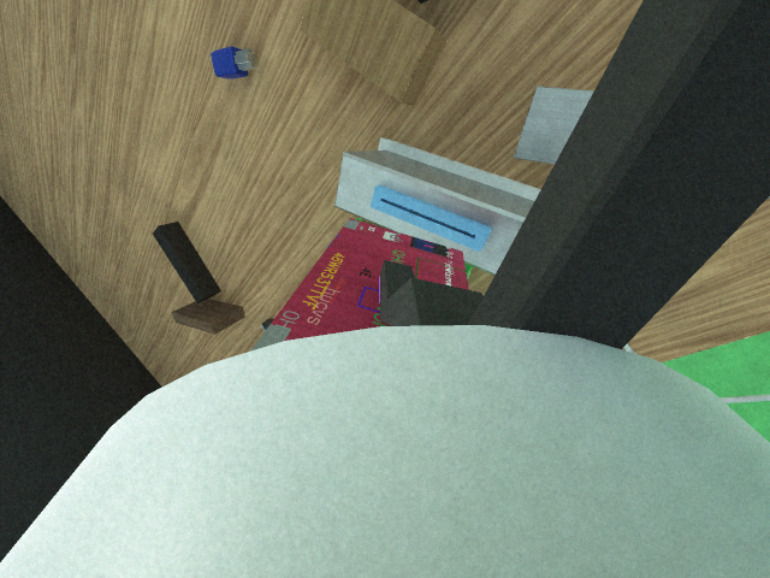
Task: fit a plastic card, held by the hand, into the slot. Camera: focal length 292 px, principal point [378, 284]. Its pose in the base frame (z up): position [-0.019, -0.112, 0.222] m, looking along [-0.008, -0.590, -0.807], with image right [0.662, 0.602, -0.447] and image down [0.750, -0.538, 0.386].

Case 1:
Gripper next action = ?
Tilt the plastic card's rear end 17° to the left and 7° toward the top of the picture, pivoting on its tip. Shift the plastic card 0.001 m to the right and 0.003 m toward the top of the picture. Then slide it straight in.
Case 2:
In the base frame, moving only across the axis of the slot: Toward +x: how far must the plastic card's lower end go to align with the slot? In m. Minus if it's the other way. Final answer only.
-0.001
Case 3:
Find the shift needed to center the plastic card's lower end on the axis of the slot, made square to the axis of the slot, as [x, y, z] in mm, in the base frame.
[-1.4, 2.5, 0.0]
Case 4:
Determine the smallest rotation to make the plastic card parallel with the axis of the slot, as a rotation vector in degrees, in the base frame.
[6, -17, 0]
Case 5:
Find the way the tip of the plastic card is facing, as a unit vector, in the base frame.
[-0.29, -0.11, -0.95]
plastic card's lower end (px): [405, 235]
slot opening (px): [425, 217]
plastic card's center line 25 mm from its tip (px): [399, 260]
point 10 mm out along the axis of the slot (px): [419, 221]
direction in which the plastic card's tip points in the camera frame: [0.17, -0.53, 0.83]
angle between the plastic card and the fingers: 10°
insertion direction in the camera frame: [0.45, -0.39, 0.81]
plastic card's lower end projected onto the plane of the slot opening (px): [424, 222]
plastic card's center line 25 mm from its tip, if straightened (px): [381, 251]
